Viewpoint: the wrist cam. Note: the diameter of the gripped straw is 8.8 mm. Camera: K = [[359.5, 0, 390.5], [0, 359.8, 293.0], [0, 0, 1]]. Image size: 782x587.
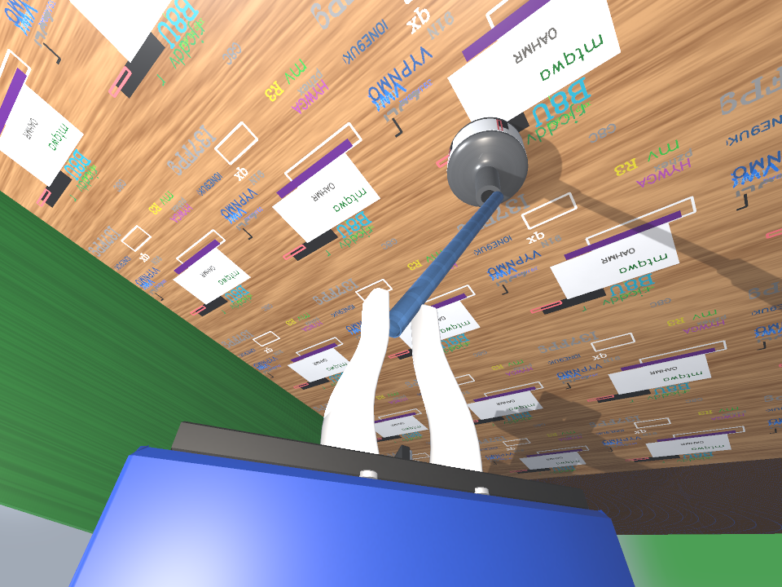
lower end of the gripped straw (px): (497,197)
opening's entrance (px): (488,197)
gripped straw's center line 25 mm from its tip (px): (488,208)
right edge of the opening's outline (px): (496,195)
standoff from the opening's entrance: 0.0017 m
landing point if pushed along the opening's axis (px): (497,196)
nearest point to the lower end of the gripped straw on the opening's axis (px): (488,198)
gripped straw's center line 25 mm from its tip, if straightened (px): (499,216)
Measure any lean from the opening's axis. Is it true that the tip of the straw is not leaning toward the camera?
Yes
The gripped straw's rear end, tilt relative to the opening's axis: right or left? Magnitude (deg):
15° left
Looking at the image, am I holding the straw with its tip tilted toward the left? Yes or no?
No
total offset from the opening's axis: 0.0058 m
